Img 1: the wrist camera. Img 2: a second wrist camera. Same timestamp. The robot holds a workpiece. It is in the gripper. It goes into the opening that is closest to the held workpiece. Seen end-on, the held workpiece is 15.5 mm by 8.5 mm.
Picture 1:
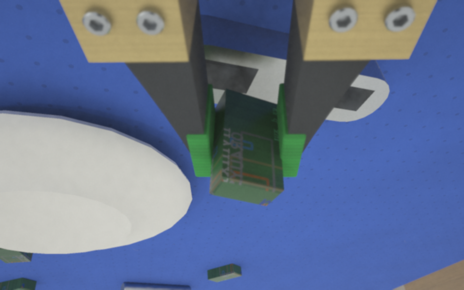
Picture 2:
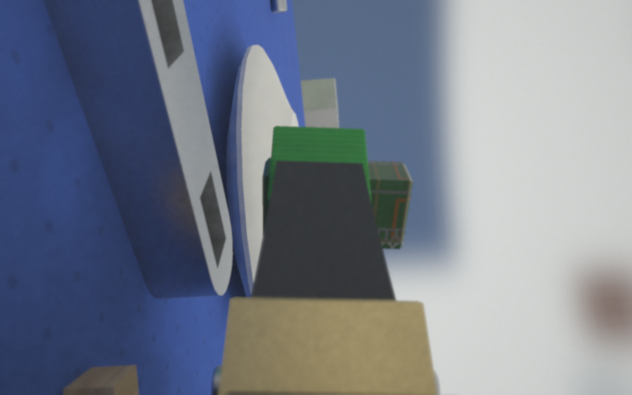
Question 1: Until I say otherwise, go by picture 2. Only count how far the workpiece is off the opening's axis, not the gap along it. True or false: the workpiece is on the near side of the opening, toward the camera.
True
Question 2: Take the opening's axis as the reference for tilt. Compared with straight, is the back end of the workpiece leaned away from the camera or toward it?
Away from the camera
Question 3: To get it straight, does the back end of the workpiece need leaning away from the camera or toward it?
Toward the camera
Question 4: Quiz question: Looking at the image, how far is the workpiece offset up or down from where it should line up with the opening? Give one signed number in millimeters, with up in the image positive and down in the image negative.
+3.1 mm
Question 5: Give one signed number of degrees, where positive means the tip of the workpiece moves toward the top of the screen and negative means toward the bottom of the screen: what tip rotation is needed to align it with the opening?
-5
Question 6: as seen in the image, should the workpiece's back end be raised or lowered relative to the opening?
it should be raised.
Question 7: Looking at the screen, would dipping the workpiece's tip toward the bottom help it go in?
Yes
